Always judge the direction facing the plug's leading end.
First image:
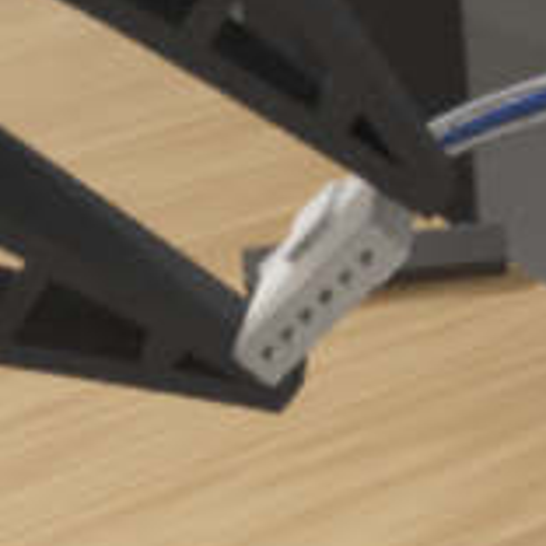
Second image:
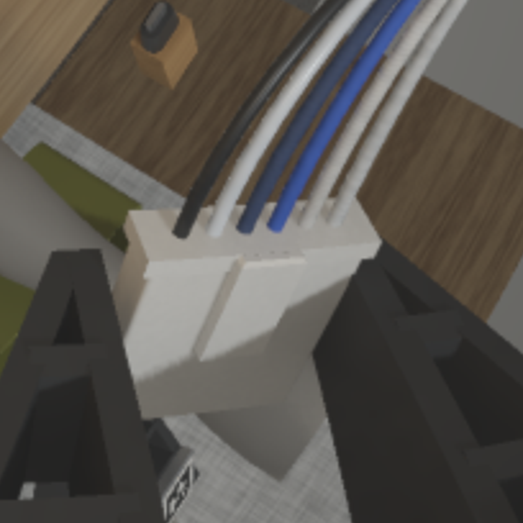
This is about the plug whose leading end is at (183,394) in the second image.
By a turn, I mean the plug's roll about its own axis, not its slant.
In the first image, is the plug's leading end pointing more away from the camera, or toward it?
toward

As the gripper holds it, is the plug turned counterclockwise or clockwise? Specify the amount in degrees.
clockwise, 7 degrees

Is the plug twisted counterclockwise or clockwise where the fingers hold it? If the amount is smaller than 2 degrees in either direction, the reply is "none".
clockwise
